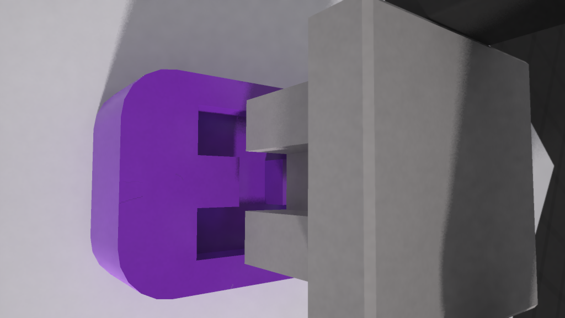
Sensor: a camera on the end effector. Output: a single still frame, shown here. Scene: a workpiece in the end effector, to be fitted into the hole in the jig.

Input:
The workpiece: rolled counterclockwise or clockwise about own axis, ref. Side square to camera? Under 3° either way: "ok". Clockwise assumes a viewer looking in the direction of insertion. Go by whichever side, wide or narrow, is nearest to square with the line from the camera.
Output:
ok

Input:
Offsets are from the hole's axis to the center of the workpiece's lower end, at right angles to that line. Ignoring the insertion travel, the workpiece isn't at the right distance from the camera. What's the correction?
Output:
Bring it closer to the camera.

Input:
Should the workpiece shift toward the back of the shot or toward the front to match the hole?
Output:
Toward the front

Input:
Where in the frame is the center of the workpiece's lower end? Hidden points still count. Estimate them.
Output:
(307, 182)

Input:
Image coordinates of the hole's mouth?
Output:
(261, 181)

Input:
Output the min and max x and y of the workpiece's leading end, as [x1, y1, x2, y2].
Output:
[244, 100, 357, 261]

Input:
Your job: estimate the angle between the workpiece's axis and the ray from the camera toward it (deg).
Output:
41°

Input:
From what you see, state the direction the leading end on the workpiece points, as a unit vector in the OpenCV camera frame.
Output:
[-0.60, 0.05, 0.80]

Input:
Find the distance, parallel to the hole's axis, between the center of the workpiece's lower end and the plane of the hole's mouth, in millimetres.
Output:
11.4 mm

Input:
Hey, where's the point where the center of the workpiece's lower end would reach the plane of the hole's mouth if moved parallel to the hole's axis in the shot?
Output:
(278, 182)
